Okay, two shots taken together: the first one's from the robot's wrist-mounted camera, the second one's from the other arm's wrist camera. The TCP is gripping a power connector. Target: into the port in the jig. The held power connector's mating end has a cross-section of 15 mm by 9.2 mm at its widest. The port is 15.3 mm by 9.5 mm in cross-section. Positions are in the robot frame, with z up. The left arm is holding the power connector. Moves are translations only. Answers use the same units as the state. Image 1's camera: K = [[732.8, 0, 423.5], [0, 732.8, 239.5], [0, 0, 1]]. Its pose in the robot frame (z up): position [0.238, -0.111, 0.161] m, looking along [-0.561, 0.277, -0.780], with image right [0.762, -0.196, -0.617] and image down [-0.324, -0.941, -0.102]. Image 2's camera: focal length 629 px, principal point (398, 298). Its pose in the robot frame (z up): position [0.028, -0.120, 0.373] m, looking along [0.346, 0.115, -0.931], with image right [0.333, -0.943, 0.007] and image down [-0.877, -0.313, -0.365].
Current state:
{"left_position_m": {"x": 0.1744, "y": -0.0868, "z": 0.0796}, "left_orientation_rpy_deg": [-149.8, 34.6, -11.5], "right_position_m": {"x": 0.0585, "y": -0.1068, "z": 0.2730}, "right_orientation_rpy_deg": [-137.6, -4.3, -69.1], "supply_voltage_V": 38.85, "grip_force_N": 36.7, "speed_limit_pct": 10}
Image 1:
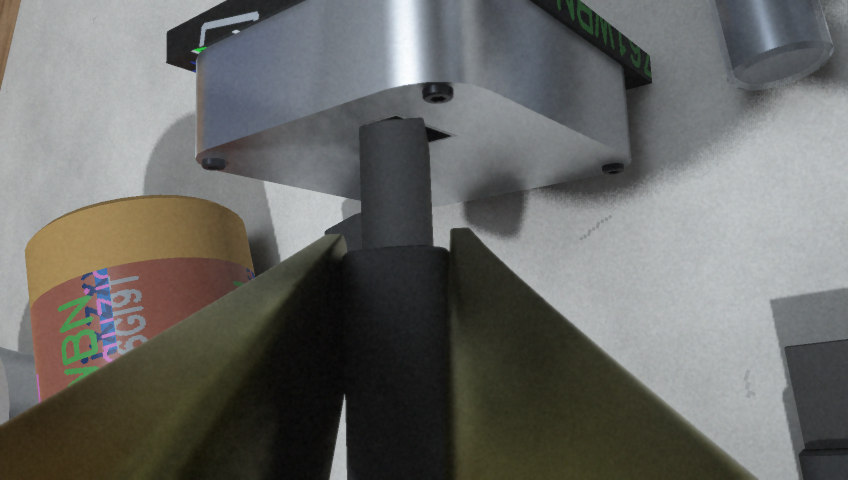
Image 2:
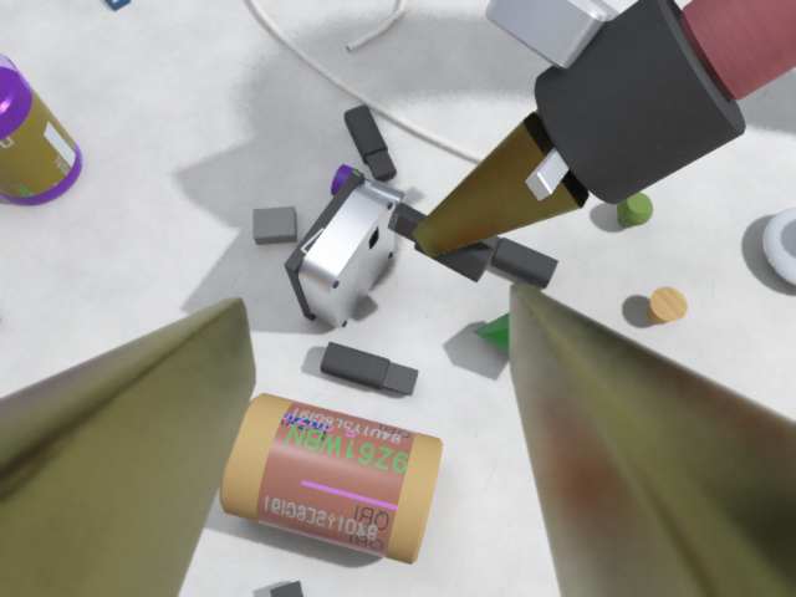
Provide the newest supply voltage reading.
38.85 V
